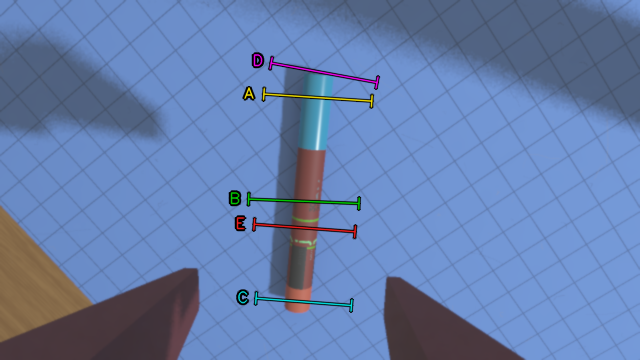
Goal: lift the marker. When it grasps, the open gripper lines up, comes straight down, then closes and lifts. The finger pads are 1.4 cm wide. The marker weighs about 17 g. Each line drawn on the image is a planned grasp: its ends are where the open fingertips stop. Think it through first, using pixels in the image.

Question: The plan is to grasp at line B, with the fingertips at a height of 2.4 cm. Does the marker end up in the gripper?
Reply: Open fingertips: [248, 199] and [358, 203]
Way in: clear.
Between the pads: nothing. They close 0.8 cm short of it.
Answer: No.
